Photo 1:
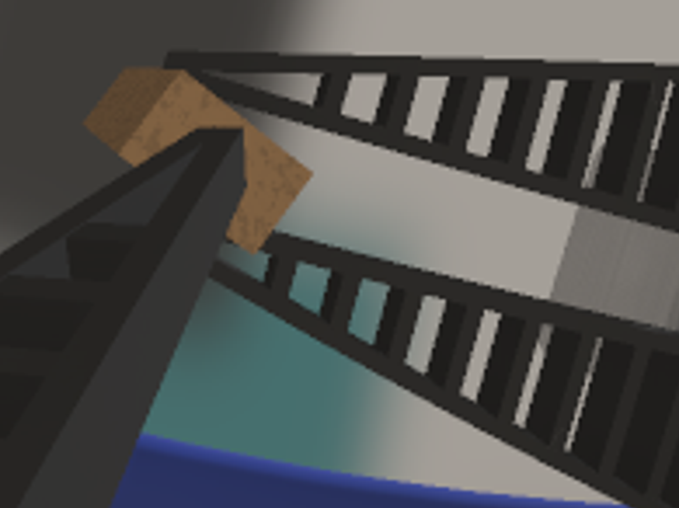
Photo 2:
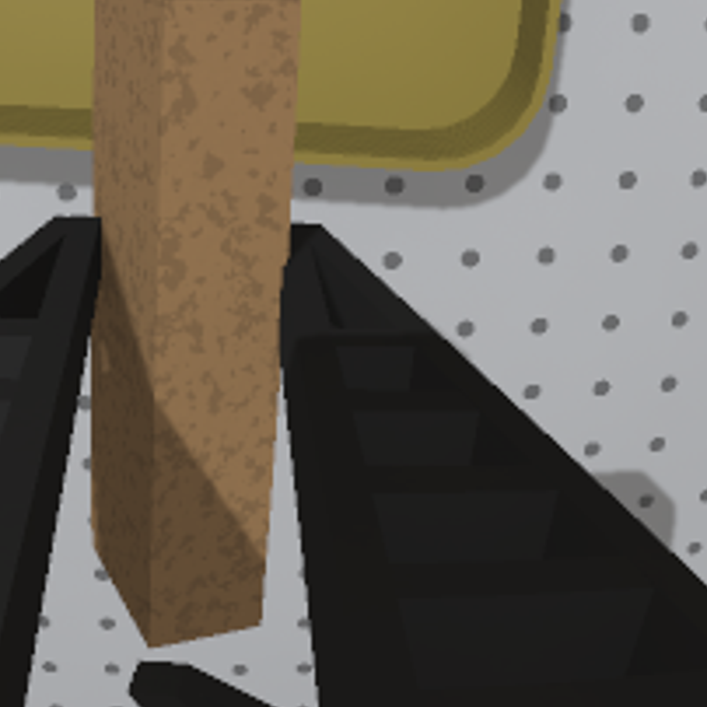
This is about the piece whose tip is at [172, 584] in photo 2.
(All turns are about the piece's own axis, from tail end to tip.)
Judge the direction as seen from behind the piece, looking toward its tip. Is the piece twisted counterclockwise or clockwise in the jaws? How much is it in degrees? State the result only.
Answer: 21 degrees counterclockwise
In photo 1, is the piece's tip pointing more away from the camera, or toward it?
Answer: Toward
